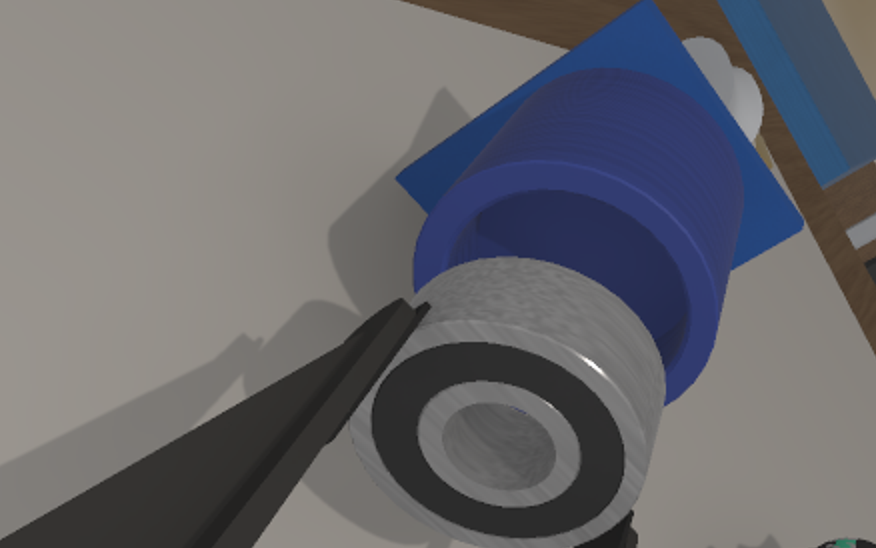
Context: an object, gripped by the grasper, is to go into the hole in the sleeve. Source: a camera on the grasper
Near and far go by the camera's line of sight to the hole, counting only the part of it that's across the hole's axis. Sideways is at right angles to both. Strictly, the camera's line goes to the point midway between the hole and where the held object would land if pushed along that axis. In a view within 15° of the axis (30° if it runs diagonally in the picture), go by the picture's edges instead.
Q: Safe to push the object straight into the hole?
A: Yes. It's lined up and straight, so push it straight in.
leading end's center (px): [533, 376]
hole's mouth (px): [566, 306]
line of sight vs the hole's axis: 33.8 degrees
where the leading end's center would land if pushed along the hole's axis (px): [566, 306]
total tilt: 0.7 degrees
